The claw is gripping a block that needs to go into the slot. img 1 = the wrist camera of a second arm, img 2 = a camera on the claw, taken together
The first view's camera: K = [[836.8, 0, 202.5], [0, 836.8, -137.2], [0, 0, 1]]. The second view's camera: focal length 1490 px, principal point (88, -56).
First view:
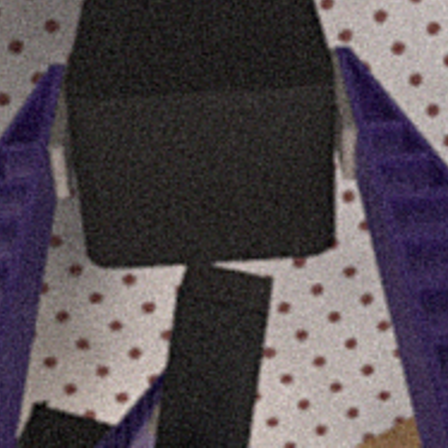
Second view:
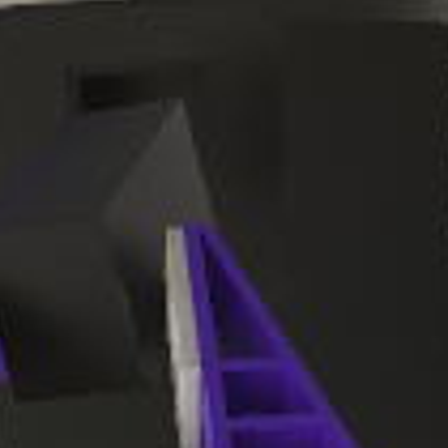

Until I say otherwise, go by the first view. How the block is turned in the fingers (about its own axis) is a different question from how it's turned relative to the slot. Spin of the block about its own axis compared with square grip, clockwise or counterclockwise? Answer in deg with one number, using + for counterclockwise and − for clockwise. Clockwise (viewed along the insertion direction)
12
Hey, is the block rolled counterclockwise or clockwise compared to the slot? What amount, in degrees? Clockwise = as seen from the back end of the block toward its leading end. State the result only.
counterclockwise, 10°
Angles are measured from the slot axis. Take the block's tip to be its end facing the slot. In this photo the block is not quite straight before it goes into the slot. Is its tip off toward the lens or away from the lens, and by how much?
Away from the lens, 16°
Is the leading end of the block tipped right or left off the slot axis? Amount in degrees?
right, 12°
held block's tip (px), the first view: (226, 285)
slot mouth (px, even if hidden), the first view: (219, 182)
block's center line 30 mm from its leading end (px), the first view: (206, 421)
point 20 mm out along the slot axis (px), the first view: (225, 260)
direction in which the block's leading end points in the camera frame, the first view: [0.14, -0.99, -0.04]
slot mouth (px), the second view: (141, 150)
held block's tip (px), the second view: (144, 178)
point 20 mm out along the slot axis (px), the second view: (146, 171)
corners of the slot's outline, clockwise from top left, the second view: (76, 77), (198, 71), (206, 223), (84, 230)
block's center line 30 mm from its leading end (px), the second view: (77, 281)
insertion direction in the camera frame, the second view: [0.00, 0.00, 1.00]
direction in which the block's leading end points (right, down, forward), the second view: [0.27, -0.22, 0.94]
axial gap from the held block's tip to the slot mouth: 26.0 mm
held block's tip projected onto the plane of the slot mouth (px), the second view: (137, 150)
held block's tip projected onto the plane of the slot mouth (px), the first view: (220, 184)
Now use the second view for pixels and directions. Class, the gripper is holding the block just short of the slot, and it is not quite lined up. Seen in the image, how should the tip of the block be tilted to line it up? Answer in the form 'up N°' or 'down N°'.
down 13°
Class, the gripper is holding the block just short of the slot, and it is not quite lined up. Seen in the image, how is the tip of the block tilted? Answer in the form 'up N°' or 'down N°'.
up 13°
